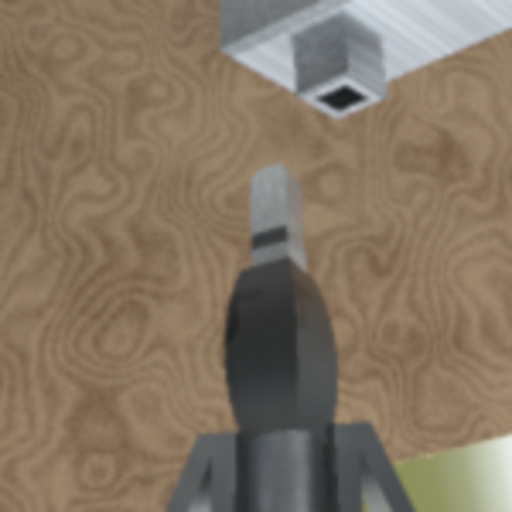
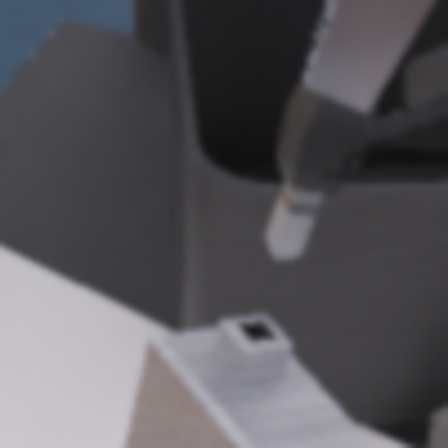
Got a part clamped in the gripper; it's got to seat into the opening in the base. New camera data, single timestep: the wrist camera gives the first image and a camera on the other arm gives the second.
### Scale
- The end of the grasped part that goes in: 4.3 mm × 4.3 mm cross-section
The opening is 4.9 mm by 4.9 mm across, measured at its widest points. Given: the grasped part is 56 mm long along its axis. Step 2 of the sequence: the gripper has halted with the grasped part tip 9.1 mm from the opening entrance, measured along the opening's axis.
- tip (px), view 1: [275, 172]
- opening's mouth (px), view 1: [342, 98]
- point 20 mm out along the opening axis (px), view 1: [354, 263]
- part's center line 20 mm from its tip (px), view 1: [281, 348]
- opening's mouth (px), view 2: [257, 331]
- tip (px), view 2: [280, 252]
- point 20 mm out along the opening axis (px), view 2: [289, 213]
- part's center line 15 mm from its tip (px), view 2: [313, 165]
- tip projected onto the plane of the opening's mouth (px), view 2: [266, 304]
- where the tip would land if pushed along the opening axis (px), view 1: [273, 100]

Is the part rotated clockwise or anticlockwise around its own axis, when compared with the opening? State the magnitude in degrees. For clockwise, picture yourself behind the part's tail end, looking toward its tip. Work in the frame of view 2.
Hard to tell from this view: probably between 41° clockwise and 5° clockwise. A closer look or another angle would help.

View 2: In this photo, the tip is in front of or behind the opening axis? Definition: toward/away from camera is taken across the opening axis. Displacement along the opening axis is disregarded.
behind

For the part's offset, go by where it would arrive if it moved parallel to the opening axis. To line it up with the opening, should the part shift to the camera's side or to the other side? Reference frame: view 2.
the camera's side

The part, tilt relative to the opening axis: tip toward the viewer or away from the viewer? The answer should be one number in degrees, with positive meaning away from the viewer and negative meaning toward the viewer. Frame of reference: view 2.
0

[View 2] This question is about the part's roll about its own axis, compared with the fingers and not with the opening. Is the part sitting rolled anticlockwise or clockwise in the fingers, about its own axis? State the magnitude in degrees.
Unclear from this view: probably between 18° anticlockwise and 54° anticlockwise. I'd look again from closer, or from another side.

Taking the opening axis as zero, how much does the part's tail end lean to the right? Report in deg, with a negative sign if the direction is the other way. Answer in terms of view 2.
5

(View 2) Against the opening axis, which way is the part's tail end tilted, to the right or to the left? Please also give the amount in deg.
5° right
